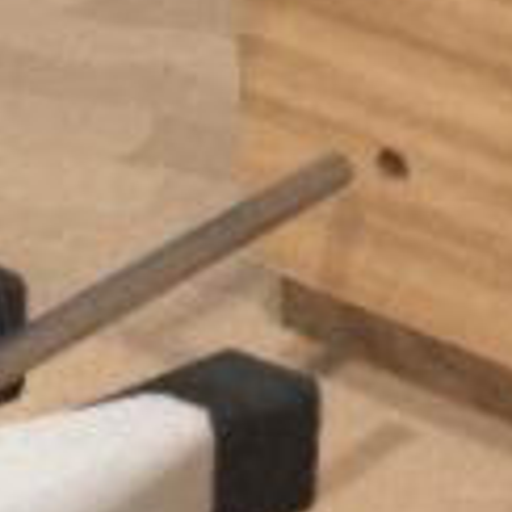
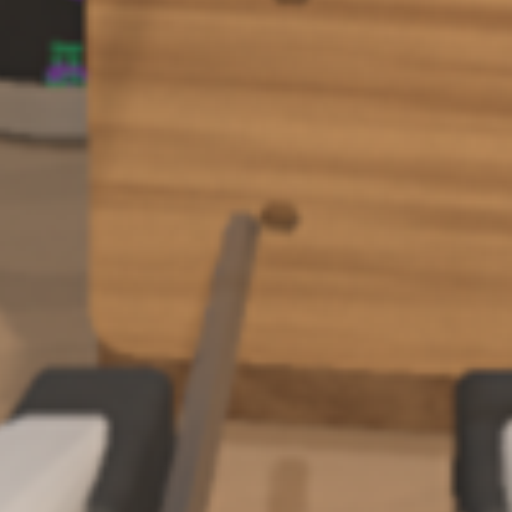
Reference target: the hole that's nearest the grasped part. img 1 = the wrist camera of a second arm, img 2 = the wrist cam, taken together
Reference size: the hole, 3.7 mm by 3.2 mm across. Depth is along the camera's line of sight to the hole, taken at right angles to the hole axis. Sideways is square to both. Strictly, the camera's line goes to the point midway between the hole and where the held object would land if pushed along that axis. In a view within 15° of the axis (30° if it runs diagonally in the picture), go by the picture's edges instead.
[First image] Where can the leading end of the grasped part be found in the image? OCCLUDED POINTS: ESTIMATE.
[342, 166]
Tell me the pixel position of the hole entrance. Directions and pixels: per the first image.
[392, 167]
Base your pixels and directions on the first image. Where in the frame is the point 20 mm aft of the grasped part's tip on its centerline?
[171, 264]
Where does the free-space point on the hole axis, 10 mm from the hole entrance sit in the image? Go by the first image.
[312, 215]
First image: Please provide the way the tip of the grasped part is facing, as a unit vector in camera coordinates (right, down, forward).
[0.55, -0.32, 0.77]
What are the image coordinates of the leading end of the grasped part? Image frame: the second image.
[243, 226]
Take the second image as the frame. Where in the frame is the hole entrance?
[279, 218]
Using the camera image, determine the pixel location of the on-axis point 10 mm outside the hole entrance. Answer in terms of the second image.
[272, 267]
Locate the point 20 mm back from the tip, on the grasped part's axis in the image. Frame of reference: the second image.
[219, 335]
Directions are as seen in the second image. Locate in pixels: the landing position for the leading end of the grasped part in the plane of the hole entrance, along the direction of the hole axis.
[245, 213]
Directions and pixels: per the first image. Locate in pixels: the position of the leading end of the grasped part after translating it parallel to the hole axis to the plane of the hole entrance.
[364, 154]
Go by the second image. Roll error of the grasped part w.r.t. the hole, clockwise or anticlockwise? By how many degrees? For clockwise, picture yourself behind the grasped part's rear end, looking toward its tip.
Unclear from this view: somewhere between 14 degrees clockwise and 17 degrees anticlockwise. A closer look or another angle would help.
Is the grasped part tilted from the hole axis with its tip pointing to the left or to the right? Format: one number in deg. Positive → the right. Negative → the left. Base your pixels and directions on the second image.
0
